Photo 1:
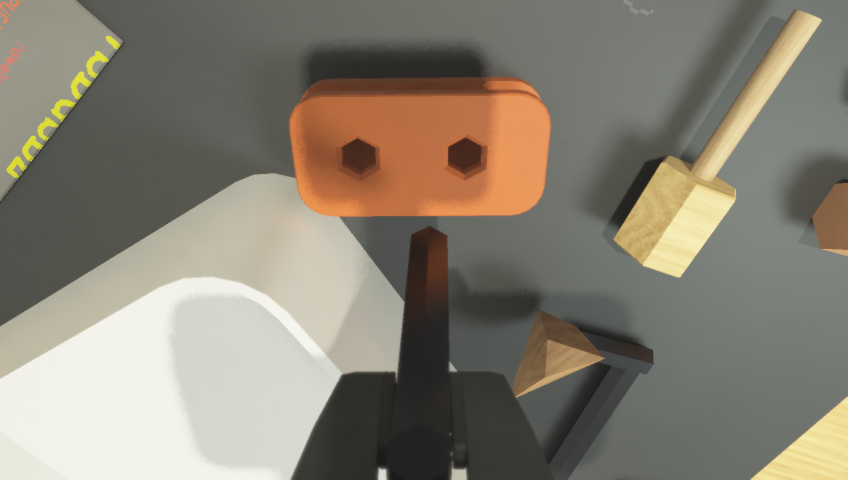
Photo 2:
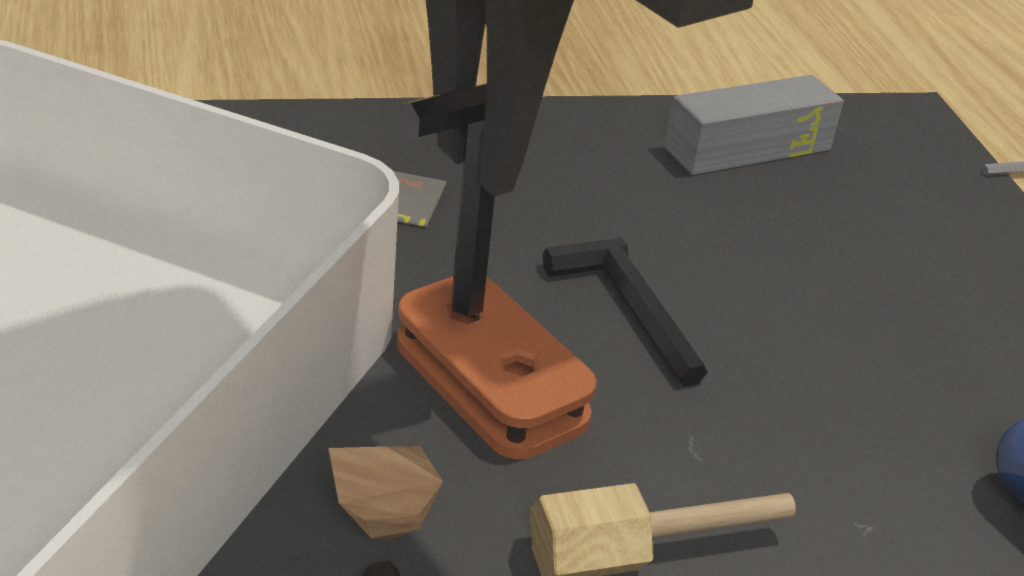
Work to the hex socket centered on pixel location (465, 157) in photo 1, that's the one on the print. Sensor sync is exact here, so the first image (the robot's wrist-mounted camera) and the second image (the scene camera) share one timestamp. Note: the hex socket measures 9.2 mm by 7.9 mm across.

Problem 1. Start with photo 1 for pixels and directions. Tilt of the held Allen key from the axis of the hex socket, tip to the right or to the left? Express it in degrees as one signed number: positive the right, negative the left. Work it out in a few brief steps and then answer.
Tip at (429, 242)
50 mm back along its center line: (421, 424)
If it were straight, that would be at (428, 427)
The difference has a component of 5.9 px to the left
At about 7.28 px/mm, that's 5.9 / 7.28 = 0.8 mm
Its tail end leans asin(0.8 / 50) = 1° that way, so its tip points to the right
Answer: 1
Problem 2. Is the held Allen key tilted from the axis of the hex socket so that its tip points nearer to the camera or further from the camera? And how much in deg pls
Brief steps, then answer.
If it were straight, the held Allen key would be seen about 31° from end-on
It's seen about 30° from end-on
Its tail end leans 31 - 30 = 1° nearer to the camera, so its tip points further from the camera
Answer: 1° further
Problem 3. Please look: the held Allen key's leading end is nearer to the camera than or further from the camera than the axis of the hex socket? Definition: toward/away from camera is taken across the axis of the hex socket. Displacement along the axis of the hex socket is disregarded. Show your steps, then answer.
Photo 1: tip at (429, 242), hex socket at (465, 157)
Photo 2: tip at (466, 307), hex socket at (519, 362)
Let g be the gap along the axis, d the offset away from photo 1's camera, and s the offset to the right in photo 1
s ≈ -9.0 mm
In photo 1 it looks 16.8 mm out along the axis: 0.38 g + 0.92 d + 0.08 s = 16.8
In photo 2 it looks 11.9 mm out along the axis: 0.77 g - 0.45 d - 0.46 s = 11.9
Solving: g = 17.1 mm, d = 12.0 mm
Answer: further
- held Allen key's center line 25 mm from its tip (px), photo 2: (474, 224)
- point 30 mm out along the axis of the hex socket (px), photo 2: (531, 269)
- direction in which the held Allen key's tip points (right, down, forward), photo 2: [-0.09, 0.81, 0.58]
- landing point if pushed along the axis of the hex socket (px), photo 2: (461, 360)
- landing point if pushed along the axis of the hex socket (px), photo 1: (429, 206)
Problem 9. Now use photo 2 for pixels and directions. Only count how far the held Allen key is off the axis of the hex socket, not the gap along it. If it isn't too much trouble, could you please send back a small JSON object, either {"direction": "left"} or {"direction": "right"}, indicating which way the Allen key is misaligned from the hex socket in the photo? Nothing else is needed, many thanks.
{"direction": "left"}
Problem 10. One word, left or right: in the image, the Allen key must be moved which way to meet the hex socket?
right
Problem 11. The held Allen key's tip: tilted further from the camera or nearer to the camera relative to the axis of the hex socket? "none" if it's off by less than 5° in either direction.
none
